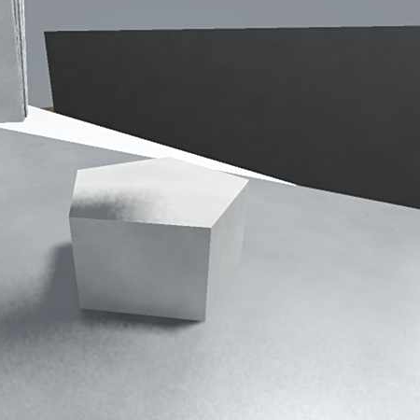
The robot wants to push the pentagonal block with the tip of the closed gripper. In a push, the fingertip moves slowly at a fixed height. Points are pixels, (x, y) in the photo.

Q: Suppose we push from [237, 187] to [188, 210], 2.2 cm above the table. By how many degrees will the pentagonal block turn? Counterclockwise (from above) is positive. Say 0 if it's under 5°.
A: 0
